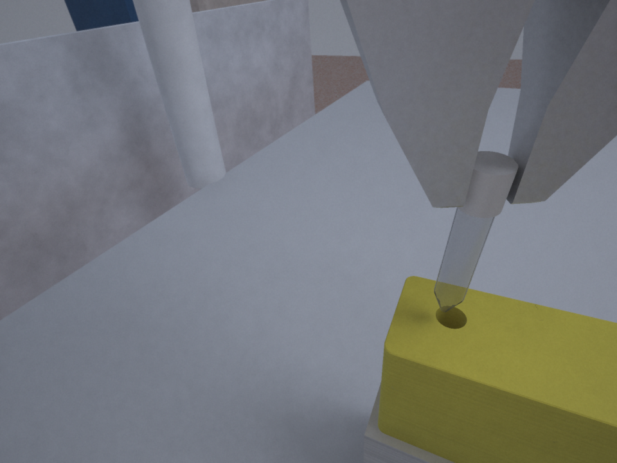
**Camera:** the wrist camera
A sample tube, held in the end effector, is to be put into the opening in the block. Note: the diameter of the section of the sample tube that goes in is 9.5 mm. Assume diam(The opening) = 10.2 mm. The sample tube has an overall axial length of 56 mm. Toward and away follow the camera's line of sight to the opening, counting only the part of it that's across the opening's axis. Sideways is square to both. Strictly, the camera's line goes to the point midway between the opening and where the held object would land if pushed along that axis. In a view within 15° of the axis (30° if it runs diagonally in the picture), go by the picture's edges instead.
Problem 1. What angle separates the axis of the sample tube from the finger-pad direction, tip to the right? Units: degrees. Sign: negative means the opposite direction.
-2
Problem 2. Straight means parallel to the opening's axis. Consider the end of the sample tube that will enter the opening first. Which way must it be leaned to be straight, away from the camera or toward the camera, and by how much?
Toward the camera, 4°
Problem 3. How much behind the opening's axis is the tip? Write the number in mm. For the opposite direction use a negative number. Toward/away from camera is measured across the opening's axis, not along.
-2.0
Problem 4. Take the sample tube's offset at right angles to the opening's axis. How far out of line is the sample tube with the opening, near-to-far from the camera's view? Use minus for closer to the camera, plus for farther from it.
-2.0 mm
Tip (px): x=443, y=309
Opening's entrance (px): x=451, y=316
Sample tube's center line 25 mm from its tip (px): x=461, y=256
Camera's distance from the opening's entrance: 13.6 cm
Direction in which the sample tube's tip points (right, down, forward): [0.05, 0.76, 0.65]
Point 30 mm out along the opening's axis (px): x=467, y=249
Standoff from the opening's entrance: 4.8 mm
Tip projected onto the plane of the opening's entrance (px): x=441, y=318
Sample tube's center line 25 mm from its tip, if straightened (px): x=456, y=251
